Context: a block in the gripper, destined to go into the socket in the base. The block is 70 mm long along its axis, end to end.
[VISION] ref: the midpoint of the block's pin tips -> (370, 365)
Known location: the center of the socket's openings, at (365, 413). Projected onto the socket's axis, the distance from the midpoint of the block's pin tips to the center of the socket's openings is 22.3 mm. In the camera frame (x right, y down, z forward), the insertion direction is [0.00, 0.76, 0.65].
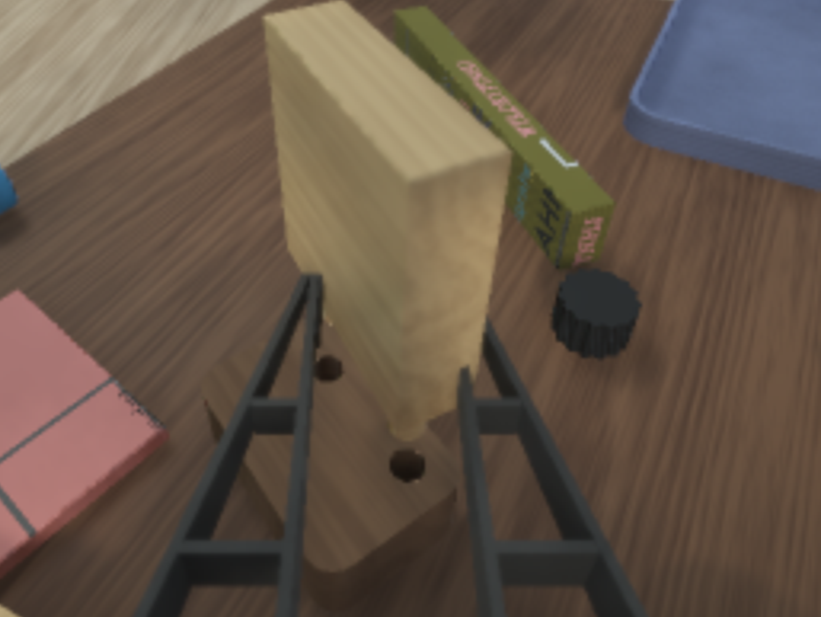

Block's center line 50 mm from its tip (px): (370, 179)
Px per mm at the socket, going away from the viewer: 3.7
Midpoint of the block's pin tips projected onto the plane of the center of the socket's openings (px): (370, 424)
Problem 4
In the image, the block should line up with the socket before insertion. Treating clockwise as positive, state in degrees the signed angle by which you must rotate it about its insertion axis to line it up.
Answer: -9°
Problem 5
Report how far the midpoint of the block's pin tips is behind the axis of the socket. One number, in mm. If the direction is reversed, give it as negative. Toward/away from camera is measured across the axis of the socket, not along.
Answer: -3.0
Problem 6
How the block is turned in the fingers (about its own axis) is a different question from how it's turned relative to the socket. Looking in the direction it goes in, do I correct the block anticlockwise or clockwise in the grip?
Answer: clockwise
